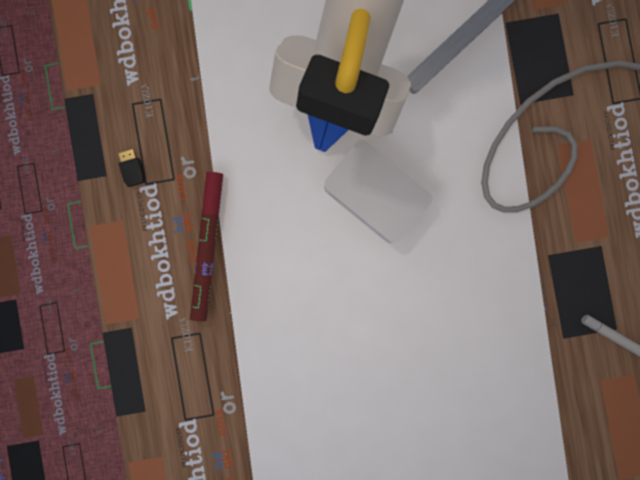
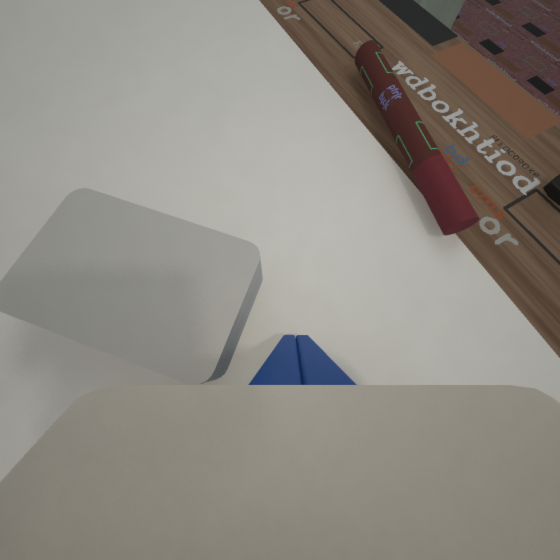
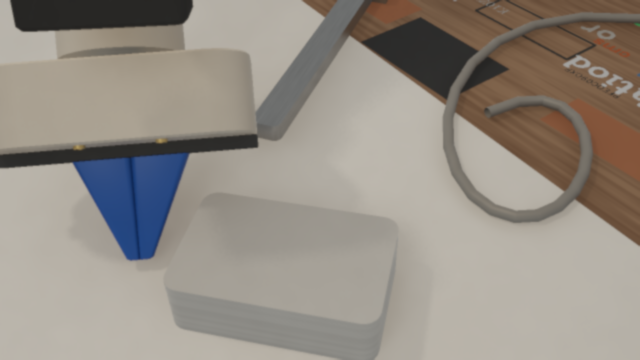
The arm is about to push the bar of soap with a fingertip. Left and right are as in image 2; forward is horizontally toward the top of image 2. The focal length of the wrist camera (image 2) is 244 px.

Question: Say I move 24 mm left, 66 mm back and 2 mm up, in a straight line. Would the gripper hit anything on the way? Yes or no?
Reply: No
